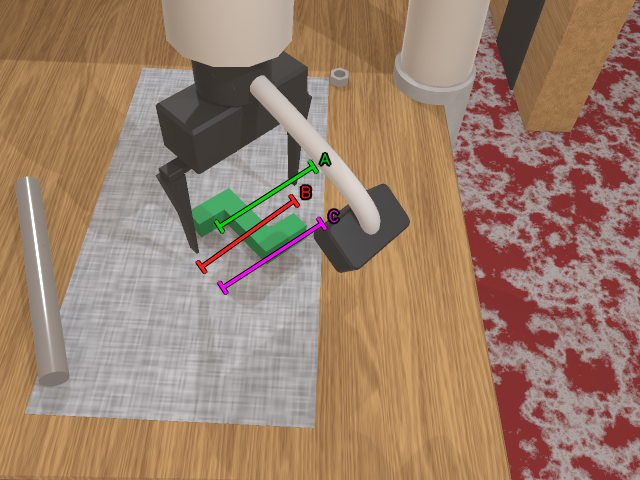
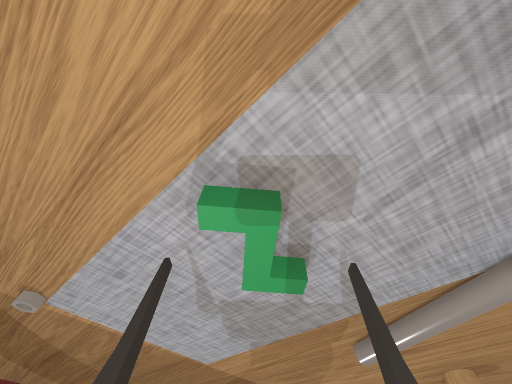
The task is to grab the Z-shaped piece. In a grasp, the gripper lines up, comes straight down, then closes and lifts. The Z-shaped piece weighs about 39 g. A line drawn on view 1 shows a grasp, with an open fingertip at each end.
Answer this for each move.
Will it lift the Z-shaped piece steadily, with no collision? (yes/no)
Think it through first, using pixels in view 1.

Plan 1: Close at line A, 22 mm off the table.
Open fingertips: [219, 226] and [313, 166]
Way in: clear.
Between the pads: nothing. They close 4 mm short of it.
Answer: no
